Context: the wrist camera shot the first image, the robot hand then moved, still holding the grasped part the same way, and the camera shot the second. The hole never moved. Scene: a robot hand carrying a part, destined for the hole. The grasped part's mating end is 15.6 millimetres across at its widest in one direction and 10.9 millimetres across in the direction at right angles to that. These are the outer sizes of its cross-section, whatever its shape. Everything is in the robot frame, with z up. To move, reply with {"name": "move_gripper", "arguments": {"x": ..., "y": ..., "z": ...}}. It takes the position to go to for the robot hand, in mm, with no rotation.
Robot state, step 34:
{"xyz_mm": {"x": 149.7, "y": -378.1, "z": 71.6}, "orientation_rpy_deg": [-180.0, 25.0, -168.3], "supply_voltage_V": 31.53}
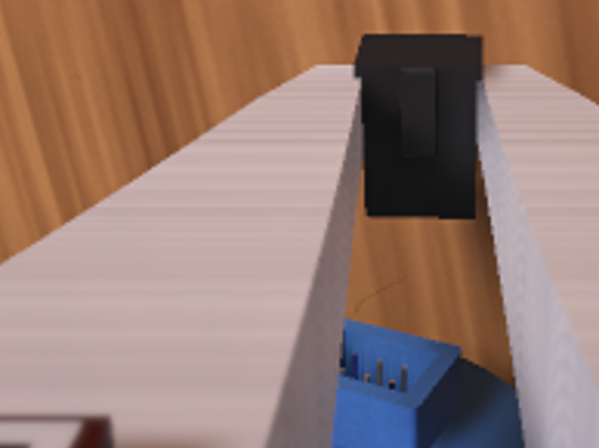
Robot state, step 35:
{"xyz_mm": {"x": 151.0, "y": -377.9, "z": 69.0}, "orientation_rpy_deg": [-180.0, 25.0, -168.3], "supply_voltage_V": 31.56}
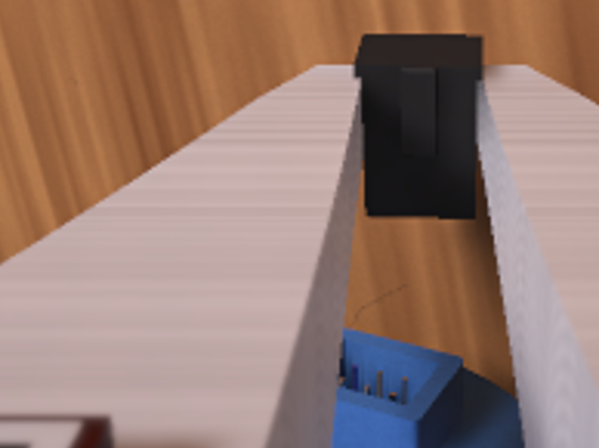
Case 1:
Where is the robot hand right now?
{"x": 151.0, "y": -377.9, "z": 69.0}
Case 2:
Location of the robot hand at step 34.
{"x": 149.7, "y": -378.1, "z": 71.6}
